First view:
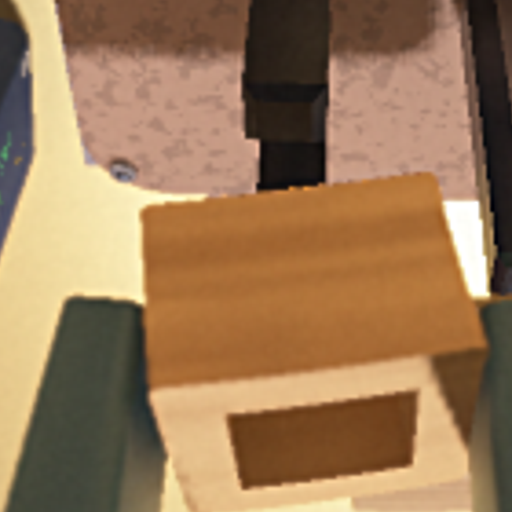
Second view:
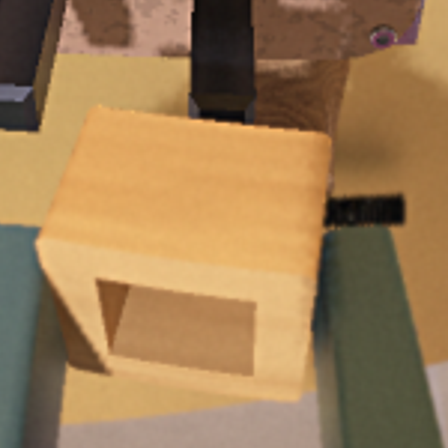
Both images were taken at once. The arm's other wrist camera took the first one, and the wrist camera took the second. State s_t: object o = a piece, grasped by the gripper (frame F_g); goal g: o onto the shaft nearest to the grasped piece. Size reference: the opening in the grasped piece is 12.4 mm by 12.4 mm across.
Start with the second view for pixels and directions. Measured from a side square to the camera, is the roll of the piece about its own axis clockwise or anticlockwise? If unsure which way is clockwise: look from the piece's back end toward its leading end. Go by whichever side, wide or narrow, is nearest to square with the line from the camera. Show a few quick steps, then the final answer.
Across its leading end, its midline runs from [99, 180] to [323, 209]
Square to the camera, that would run from [98, 169] to [321, 219]
So it's rolled about 9° anticlockwise
Answer: Anticlockwise
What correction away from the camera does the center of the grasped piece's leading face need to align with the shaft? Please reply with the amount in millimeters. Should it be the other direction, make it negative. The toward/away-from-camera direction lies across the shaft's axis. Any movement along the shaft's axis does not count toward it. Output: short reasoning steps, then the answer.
The second view: leading end at [209, 196], shaft at [221, 125]
The first view: leading end at [294, 271], shaft at [284, 121]
Let g be the gap along the axis, d the offset away from the second view's camera, and s the offset to the right in the second view
s ≈ -1.2 mm
In the second view it looks 6.7 mm out along the axis: 0.72 g + 0.69 d + 0.01 s = 6.7
In the first view it looks 11.4 mm out along the axis: 0.74 g - 0.67 d + 0.05 s = 11.4
Solving: g = 12.5 mm, d = -3.3 mm
Answer: 3.3
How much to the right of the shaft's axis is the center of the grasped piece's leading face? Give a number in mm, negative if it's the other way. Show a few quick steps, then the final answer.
Leading end at [209, 196], shaft at [221, 125]
Gap along the axis ≈ 12.5 mm
Pushed straight on, it lands at [210, 102]
Its miss has a component of 11.6 px to the left
Scale that way ≈ 9.76 px/mm
Offset = 11.6 / 9.76 = 1.2 mm
Answer: -1.2
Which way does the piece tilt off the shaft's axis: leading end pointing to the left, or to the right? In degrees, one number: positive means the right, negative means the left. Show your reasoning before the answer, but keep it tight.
Leading end at [209, 196]
10 mm back along its center line: [188, 283]
If it were straight, that would be at [208, 285]
The difference has a component of 20.0 px to the left
At about 12.01 px/mm, that's 20.0 / 12.01 = 1.7 mm
Its back end leans asin(1.7 / 10) = 10° that way, so its leading end points to the right
Answer: 10
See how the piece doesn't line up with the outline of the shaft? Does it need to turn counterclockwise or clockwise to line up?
clockwise
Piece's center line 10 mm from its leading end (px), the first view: [314, 383]
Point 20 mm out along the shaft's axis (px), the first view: [272, 329]
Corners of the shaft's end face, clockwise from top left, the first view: [254, 101], [313, 103], [313, 141], [256, 140]
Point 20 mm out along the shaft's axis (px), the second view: [222, 283]
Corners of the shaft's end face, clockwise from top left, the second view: [199, 109], [245, 110], [243, 140], [198, 140]
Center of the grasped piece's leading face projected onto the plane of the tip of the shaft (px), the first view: [300, 149]
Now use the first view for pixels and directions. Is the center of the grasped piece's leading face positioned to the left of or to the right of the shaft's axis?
Right
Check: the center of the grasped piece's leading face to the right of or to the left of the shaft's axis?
Right
